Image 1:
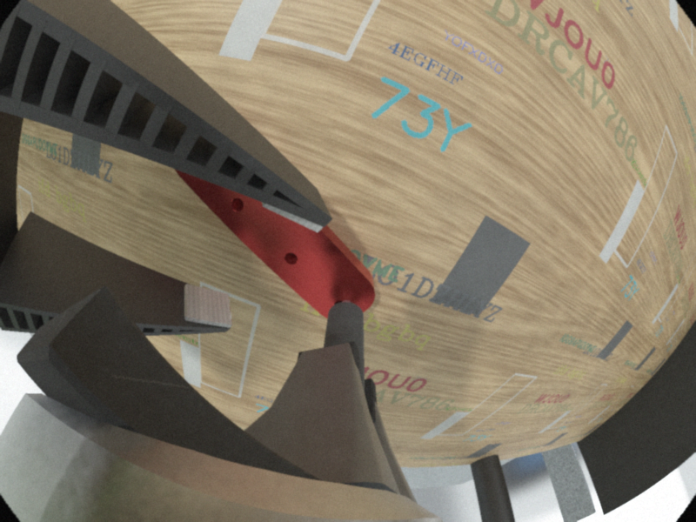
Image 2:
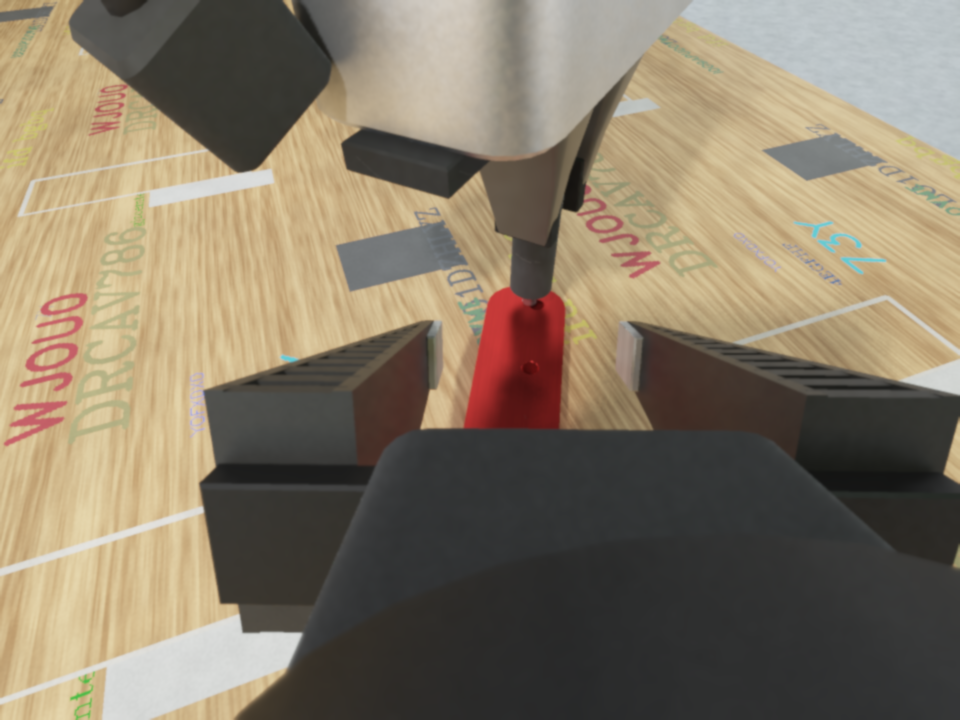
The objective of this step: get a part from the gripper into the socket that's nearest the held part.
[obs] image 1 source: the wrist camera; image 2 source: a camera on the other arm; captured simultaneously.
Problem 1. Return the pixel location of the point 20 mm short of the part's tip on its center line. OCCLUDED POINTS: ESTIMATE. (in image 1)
(344, 337)
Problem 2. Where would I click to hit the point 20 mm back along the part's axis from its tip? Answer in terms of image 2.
(533, 257)
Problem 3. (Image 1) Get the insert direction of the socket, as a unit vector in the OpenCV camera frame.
[0.01, -0.49, 0.87]
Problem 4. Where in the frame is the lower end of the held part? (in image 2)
(529, 301)
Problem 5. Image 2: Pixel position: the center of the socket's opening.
(536, 304)
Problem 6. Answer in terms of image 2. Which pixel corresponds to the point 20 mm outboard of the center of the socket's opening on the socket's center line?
(540, 261)
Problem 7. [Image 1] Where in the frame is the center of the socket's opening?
(340, 305)
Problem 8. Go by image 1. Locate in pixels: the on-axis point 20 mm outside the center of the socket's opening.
(338, 337)
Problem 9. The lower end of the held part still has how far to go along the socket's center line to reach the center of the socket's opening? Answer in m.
0.0004 m
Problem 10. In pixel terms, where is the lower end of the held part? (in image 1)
(346, 304)
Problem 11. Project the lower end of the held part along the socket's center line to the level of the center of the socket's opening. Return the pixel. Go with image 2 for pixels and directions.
(529, 302)
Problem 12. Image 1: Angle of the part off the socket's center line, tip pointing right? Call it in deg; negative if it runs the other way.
1
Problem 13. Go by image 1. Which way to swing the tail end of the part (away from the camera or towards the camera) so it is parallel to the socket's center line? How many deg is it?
Towards, 1°
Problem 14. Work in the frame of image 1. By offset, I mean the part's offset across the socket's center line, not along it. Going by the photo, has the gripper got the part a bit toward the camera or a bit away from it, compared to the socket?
A bit toward the camera, 1.1 mm.
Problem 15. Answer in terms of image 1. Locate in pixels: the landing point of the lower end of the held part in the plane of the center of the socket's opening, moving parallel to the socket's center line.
(346, 303)
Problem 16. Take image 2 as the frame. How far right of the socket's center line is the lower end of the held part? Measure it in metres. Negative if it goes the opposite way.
-0.0028
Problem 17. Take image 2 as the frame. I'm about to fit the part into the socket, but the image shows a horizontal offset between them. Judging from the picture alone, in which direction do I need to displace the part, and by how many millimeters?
Right, 2.8 mm.
